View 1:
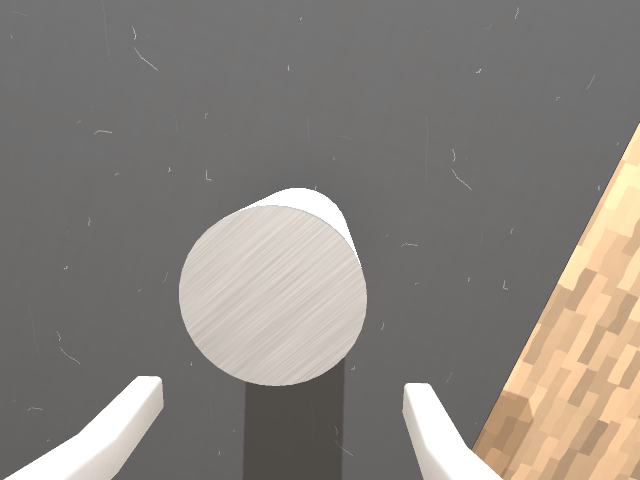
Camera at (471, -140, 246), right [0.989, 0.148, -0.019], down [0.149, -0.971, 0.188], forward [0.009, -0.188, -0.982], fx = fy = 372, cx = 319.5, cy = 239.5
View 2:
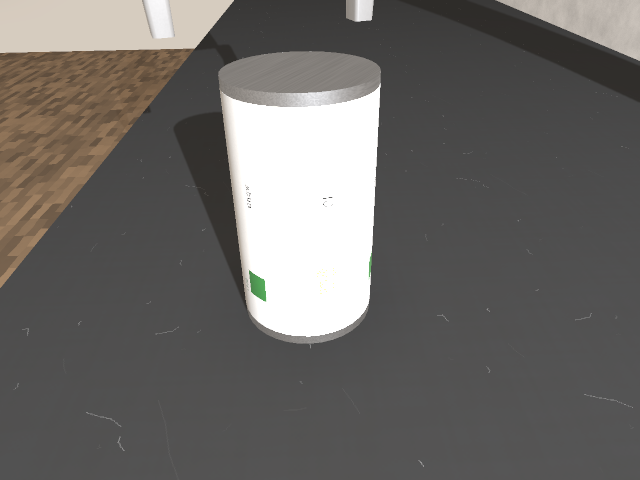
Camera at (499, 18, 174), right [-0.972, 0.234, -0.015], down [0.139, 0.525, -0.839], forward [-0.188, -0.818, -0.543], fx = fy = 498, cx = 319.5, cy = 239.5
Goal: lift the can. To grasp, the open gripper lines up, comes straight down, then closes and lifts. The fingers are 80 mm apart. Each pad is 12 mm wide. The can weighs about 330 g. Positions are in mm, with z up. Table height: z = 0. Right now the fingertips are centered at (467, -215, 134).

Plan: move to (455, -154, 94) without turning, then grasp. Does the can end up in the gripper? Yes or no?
No

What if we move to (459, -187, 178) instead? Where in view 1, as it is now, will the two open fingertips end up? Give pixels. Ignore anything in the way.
(38, 390) and (434, 401)

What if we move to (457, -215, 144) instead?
(113, 407) and (375, 415)

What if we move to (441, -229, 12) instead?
(202, 297) and (323, 299)

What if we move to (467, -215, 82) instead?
(210, 327) and (381, 331)
